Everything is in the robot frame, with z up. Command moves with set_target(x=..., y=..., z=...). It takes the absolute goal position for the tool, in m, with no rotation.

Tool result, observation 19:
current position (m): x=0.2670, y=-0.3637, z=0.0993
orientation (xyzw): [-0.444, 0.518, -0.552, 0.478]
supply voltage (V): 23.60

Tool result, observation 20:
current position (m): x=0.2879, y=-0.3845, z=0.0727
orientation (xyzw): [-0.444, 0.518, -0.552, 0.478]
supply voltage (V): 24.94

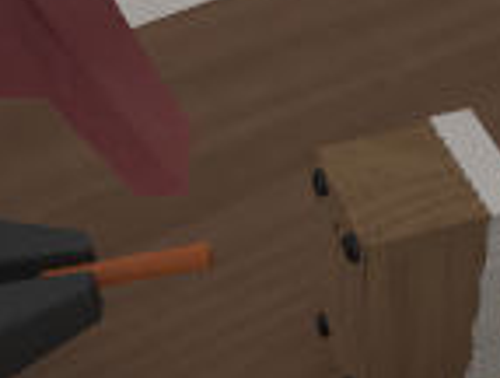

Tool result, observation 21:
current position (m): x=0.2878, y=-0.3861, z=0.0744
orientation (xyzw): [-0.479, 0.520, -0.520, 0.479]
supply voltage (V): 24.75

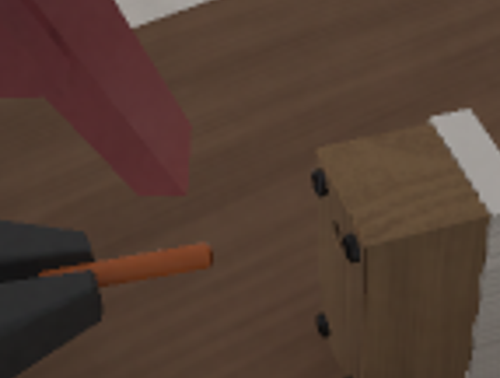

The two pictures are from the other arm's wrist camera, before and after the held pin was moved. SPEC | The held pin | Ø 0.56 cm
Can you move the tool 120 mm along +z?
set_target(x=0.2878, y=-0.3861, z=0.1944)
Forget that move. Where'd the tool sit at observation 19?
x=0.2670, y=-0.3637, z=0.0993
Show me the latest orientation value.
[-0.479, 0.520, -0.520, 0.479]
